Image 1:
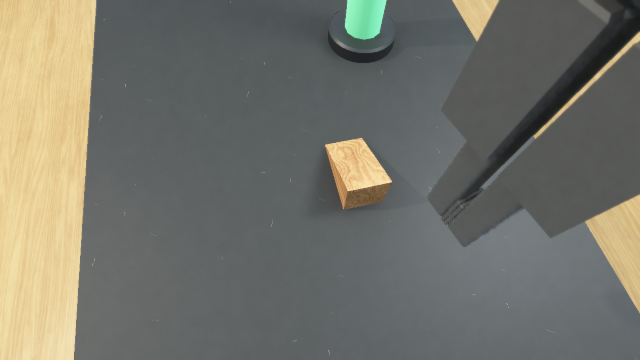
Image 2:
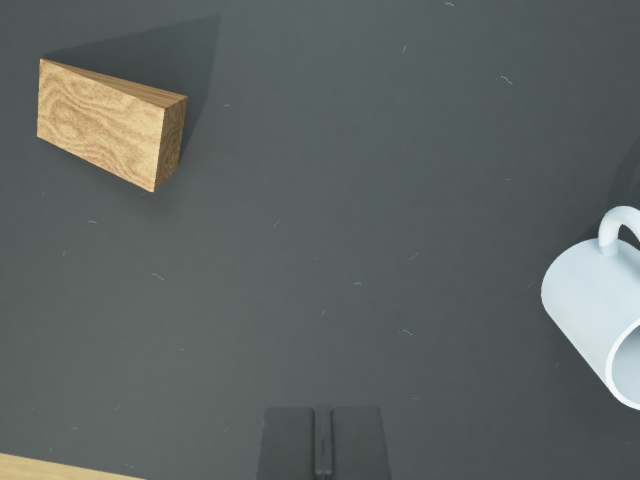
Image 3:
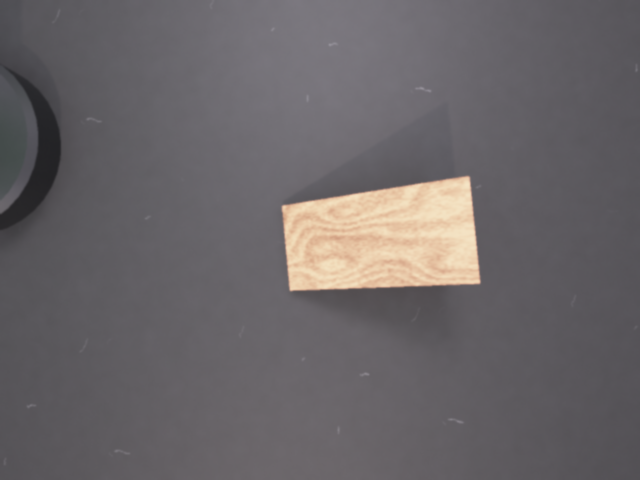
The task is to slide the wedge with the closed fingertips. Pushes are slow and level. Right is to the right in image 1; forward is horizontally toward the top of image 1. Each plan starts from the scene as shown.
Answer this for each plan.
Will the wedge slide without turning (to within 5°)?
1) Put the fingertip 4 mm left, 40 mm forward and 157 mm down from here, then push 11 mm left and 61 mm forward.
Yes.
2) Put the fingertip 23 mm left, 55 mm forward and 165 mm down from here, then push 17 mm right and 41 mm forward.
No.
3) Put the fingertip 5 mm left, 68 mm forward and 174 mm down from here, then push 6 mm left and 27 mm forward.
Yes.
